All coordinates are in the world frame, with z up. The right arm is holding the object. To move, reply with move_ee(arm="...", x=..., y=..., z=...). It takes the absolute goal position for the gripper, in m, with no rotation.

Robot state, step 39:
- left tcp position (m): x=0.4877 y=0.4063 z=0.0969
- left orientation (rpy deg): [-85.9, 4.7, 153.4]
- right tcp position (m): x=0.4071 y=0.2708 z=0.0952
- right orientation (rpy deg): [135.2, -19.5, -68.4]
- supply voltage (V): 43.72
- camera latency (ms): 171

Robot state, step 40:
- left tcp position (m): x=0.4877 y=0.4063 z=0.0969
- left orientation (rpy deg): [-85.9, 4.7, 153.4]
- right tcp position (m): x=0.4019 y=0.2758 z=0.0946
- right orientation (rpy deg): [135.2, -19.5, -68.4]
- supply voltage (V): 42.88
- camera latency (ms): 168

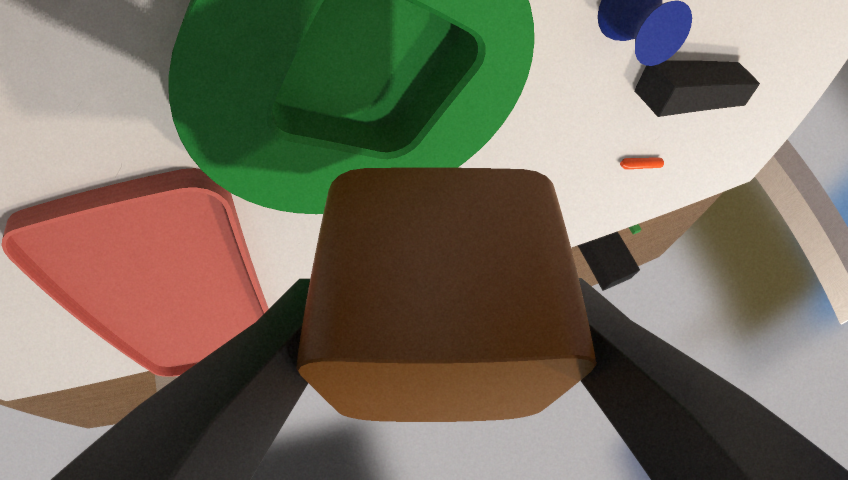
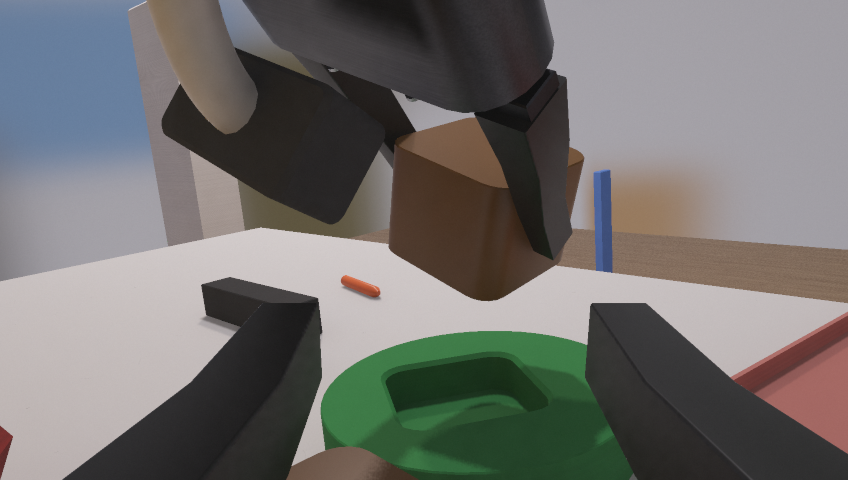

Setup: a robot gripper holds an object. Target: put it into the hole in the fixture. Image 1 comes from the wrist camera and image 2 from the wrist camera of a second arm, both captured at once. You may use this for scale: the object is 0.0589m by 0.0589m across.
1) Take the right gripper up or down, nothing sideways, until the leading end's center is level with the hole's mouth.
move_ee(arm="right", x=0.4019, y=0.2758, z=0.0408)
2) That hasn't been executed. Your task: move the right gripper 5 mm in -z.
move_ee(arm="right", x=0.4019, y=0.2758, z=0.0896)
